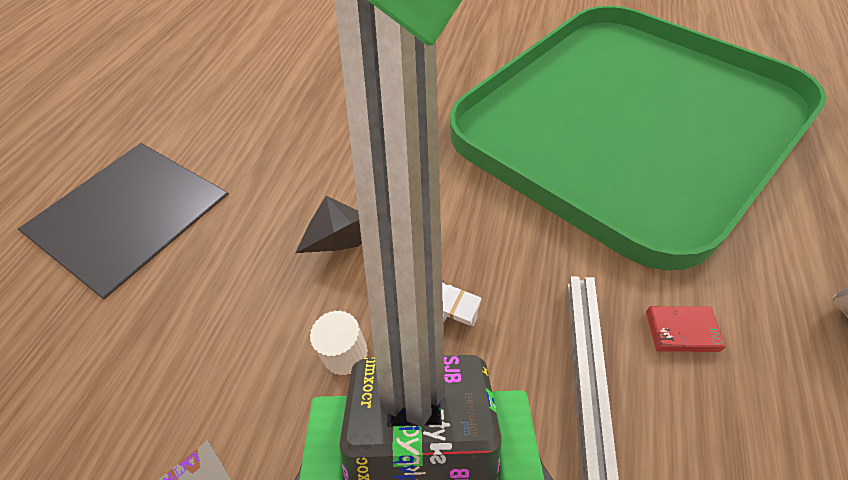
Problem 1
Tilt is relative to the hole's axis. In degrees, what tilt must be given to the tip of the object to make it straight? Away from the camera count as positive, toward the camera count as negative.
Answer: +2°

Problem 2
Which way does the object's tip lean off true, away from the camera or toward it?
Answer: Toward

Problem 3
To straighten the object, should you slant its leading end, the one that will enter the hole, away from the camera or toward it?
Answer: away

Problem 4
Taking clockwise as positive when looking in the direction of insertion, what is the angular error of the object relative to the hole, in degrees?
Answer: 30°

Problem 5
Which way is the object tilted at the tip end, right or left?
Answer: Right

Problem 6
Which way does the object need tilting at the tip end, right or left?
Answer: Left
